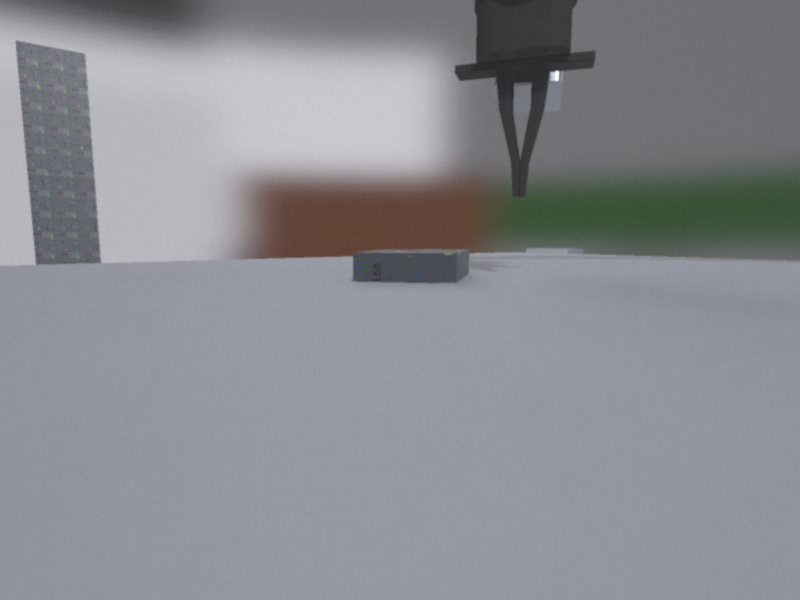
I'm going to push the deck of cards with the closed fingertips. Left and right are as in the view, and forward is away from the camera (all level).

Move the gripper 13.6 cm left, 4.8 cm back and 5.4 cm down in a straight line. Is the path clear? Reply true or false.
false
